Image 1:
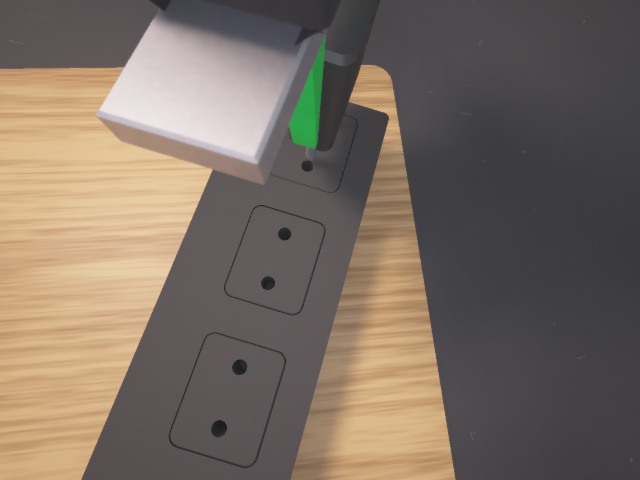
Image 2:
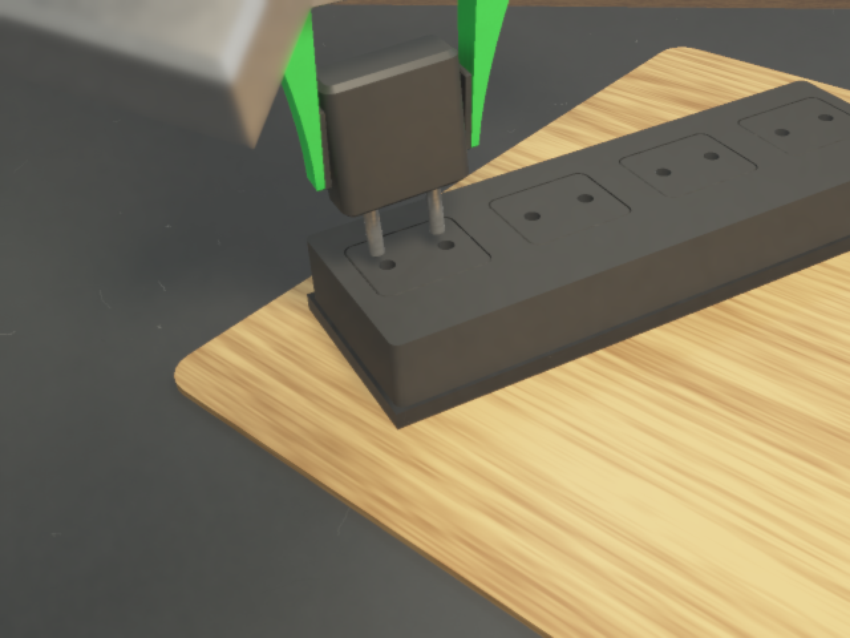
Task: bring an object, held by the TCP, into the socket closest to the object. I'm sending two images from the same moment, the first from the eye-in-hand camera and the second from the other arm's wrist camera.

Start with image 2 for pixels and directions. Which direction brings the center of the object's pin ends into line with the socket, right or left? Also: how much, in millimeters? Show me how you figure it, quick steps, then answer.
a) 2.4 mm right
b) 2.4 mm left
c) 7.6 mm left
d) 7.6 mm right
Tip at (407, 242), socket at (417, 254)
Gap along the axis ≈ 4.6 mm
Pushed straight in, it lands at (408, 256)
Its miss has a component of 8.4 px left
Scale that way ≈ 3.5 px/mm
Offset = 8.4 / 3.5 = 2.4 mm
Answer: a
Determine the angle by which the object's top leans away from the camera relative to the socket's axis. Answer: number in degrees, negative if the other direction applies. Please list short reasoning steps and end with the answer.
Tip at (407, 242)
50 mm back along its center line: (384, 79)
If it were straight, that would be at (395, 78)
The difference has a component of 0.4 px away from the camera
At about 1.71 px/mm, that's 0.4 / 1.71 = 0.2 mm
Its top leans asin(0.2 / 50) = 0° that way
Answer: 0
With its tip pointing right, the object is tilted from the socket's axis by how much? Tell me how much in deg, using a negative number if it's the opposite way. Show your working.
Tip at (407, 242)
50 mm back along its center line: (384, 79)
If it were straight, that would be at (395, 78)
The difference has a component of 11.1 px left
At about 3.94 px/mm, that's 11.1 / 3.94 = 2.8 mm
Its top leans asin(2.8 / 50) = 3° that way, so its tip points right
Answer: 3
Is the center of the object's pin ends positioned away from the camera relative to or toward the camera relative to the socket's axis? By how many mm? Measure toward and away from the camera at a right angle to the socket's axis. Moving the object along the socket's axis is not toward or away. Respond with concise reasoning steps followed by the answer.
Image 2: tip at (407, 242), socket at (417, 254)
Image 1: tip at (318, 134), socket at (314, 145)
Let g be the gap along the axis, d the offset away from image 2's camera, and s the offset to the right in image 2
s ≈ -2.4 mm
In image 2 it looks 3.6 mm out along the axis: 0.82 g + 0.57 d = 3.6
In image 1 it looks 4.2 mm out along the axis: 0.51 g - 0.5 d - 0.7 s = 4.2
Solving: g = 4.6 mm, d = -0.3 mm
Answer: 0.3 mm toward
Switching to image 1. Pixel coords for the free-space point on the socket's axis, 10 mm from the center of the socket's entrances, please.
(316, 131)
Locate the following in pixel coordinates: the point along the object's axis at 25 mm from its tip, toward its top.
(327, 88)
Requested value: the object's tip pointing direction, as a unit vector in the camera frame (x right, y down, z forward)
[-0.11, 0.30, 0.95]
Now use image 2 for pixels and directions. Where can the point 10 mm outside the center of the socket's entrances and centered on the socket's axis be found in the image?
(415, 225)
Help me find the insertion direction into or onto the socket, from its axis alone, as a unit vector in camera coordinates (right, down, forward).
[0.05, 0.79, 0.61]
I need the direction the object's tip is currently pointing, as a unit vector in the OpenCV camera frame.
[0.11, 0.78, 0.61]
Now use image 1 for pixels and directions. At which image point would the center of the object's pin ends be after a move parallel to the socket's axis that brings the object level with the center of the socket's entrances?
(317, 141)
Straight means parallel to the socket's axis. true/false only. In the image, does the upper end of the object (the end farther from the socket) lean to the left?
false
